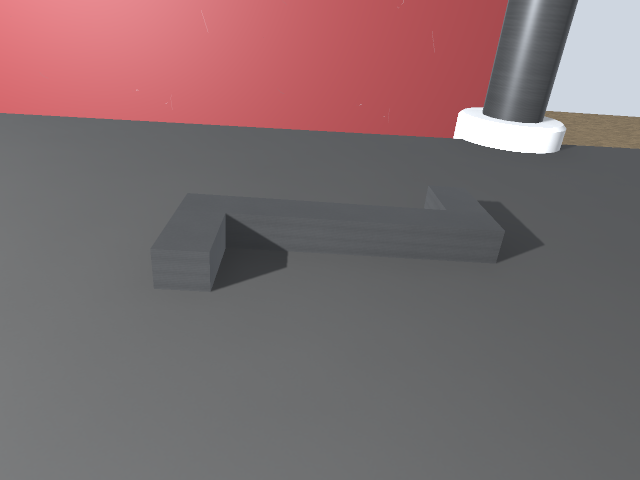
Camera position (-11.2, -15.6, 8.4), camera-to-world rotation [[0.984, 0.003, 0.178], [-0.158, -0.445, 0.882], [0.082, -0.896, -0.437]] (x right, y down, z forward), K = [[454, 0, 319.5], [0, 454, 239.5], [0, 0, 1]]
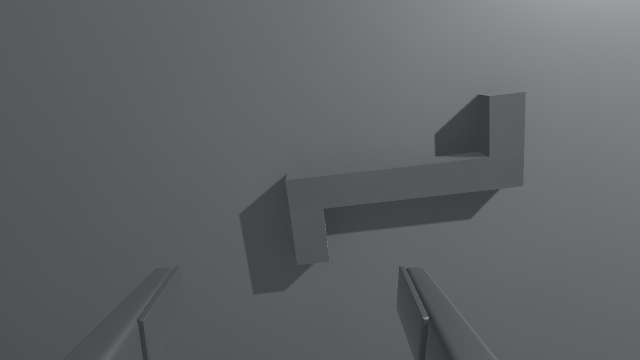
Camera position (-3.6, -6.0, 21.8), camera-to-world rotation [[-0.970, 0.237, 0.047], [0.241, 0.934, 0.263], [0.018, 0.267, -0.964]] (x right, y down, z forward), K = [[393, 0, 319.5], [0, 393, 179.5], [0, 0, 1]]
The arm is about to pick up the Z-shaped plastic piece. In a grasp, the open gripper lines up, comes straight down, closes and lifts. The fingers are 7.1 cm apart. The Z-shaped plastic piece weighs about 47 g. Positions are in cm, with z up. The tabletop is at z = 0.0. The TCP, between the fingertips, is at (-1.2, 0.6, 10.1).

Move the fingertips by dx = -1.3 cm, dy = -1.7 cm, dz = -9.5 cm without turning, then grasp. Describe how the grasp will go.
A finger hits the Z-shaped plastic piece on the way in.

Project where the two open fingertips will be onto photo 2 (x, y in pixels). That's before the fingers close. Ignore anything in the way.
(250, 163) and (378, 164)

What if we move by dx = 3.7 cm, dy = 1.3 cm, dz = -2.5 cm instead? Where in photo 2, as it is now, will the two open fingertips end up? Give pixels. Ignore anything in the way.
(124, 304) and (300, 304)

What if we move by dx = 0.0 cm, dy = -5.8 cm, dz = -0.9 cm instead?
(129, 112) and (356, 113)

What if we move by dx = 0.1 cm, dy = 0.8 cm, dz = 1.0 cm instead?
(177, 327) and (406, 326)

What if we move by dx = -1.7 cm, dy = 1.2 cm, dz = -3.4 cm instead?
(257, 259) and (426, 259)

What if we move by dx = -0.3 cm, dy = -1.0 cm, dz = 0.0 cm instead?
(179, 258) and (398, 258)

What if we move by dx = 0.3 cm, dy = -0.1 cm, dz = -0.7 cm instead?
(180, 275) and (385, 275)

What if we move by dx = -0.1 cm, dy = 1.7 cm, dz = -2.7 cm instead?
(221, 287) and (395, 287)
